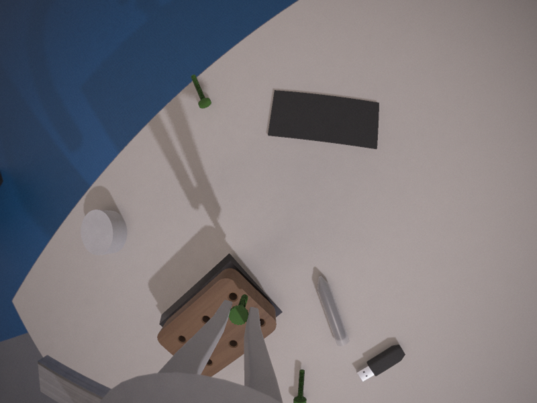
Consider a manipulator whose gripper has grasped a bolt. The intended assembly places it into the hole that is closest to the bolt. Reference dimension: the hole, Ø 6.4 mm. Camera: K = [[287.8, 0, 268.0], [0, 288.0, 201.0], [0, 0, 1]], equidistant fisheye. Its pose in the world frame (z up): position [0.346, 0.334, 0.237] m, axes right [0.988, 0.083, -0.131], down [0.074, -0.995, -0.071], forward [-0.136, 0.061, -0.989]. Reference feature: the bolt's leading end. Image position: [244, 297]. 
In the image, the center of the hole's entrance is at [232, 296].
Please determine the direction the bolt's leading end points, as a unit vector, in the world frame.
[-0.11, 0.06, -0.99]
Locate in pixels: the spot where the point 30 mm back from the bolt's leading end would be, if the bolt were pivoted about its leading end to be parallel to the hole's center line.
[241, 316]
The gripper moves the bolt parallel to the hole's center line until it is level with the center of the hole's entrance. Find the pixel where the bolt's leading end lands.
[245, 293]
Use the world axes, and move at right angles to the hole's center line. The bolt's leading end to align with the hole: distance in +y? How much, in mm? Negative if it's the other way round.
-4.0
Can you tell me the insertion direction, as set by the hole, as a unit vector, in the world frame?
[-0.16, 0.14, -0.98]
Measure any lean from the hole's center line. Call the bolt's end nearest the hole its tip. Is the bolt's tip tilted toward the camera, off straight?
No.
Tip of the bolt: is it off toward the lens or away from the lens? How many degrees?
Away from the lens, 4°
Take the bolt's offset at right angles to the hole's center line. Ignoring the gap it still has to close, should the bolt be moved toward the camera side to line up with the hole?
No
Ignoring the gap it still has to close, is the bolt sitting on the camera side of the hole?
Yes
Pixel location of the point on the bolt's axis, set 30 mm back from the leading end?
[239, 312]
